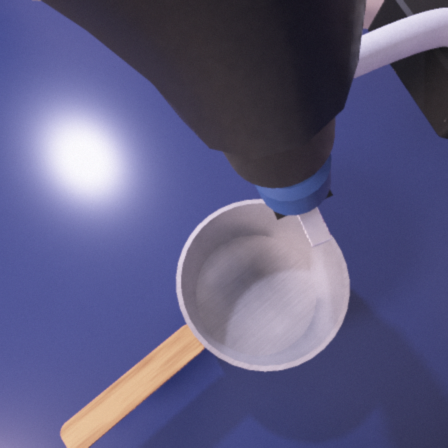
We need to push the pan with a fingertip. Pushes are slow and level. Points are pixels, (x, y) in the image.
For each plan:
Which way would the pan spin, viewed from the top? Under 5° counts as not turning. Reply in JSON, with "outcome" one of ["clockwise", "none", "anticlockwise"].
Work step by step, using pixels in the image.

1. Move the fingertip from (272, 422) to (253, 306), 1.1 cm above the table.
Center of mass: (252, 292)
Looking along the push, its line passes 0.1 cm right of the center of mass.
That leaves almost no lever to turn it.
Answer: {"outcome": "none"}
